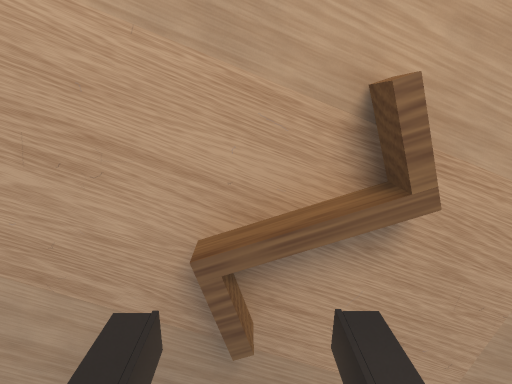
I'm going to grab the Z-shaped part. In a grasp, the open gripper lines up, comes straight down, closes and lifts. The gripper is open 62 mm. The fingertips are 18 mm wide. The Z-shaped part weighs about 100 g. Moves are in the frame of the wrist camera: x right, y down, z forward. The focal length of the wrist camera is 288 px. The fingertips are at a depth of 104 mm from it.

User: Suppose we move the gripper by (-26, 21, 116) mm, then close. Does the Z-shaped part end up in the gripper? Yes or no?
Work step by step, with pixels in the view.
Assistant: Open fingertips: (176, 284) and (258, 283)
Their height above the table: 14 mm
Way in: clear.
The fingers overlap it by 20 mm from their tips.
Width at the pads: 22 mm
Once gripped, the pads press on it head-on.
Weight: about 100 g
Center of mass: (308, 226), 80 mm horizontally from the middle of where it's gripped
The pads can hold that.
Answer: Yes

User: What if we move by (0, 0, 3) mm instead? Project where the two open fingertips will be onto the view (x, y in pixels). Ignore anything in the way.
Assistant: (163, 326) and (330, 325)

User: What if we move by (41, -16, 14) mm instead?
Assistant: (274, 273) and (423, 272)
